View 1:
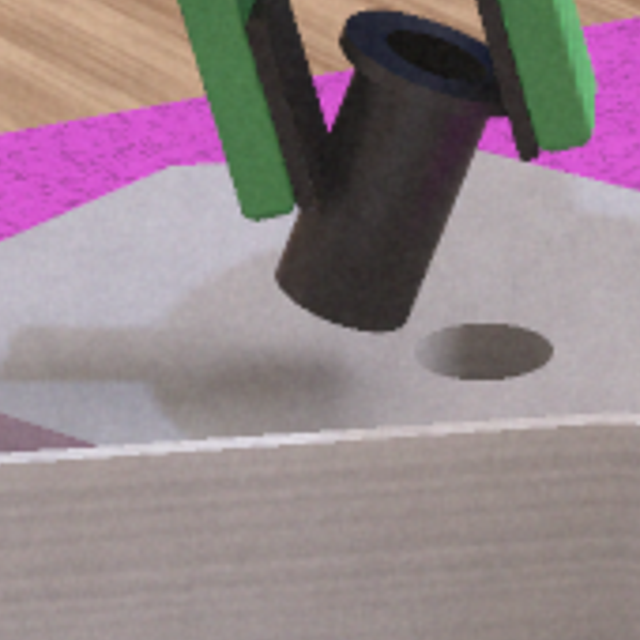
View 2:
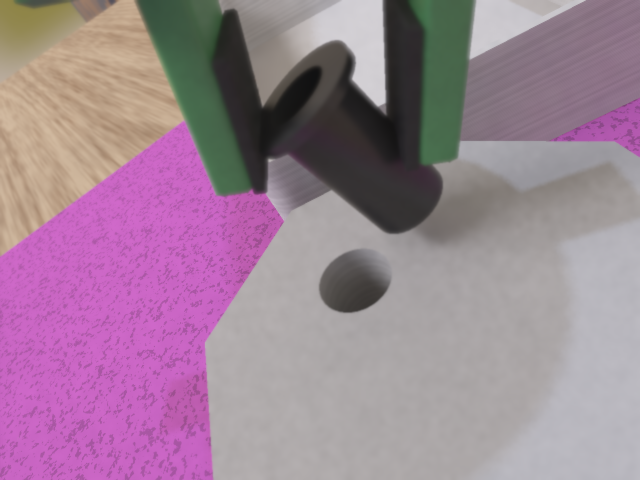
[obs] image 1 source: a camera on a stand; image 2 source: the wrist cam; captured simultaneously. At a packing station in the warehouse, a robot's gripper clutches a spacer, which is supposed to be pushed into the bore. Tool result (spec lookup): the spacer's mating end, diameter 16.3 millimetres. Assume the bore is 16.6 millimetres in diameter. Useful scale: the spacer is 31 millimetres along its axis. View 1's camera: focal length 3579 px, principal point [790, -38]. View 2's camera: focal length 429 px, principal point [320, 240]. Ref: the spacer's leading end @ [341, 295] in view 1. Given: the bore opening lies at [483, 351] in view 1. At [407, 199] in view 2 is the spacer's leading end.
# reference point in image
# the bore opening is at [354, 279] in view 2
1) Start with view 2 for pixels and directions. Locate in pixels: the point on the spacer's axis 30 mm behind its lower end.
[302, 101]
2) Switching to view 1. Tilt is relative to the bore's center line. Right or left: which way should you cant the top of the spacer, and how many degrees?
Left, 21 degrees
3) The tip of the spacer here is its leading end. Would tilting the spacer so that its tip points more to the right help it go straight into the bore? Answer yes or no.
yes
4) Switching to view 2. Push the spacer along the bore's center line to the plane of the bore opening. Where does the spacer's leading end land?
[418, 231]
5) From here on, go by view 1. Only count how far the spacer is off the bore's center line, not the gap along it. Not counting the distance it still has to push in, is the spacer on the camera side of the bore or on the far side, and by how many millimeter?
On the camera side, 6.4 mm.
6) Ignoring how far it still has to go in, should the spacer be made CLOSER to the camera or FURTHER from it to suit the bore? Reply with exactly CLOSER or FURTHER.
FURTHER
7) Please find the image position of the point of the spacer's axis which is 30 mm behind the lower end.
[432, 67]
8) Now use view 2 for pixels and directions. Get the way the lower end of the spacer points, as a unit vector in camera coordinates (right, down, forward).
[0.68, 0.48, 0.55]
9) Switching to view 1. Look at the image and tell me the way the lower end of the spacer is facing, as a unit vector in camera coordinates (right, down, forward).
[-0.38, 0.88, 0.28]
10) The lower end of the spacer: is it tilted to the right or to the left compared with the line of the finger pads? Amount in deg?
left, 35°
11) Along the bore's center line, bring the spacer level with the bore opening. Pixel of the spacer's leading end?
[343, 376]
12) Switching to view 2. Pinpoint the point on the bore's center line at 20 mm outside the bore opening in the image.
[318, 218]
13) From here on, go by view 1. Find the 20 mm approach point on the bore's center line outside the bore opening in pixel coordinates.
[483, 193]
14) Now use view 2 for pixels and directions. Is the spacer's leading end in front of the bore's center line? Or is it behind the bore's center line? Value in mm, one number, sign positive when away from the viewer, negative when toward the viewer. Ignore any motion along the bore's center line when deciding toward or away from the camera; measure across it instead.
+4.9
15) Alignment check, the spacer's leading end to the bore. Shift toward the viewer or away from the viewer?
toward
